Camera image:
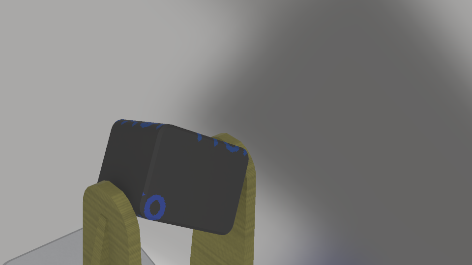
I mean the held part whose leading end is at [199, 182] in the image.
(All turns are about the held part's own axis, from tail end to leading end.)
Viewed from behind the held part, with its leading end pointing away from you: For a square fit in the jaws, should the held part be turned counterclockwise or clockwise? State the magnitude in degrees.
32° clockwise
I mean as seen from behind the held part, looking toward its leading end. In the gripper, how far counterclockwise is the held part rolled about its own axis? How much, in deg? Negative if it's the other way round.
32
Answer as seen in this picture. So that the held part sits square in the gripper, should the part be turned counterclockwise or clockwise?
Counterclockwise
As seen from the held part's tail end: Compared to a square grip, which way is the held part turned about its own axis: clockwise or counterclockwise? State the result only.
Counterclockwise
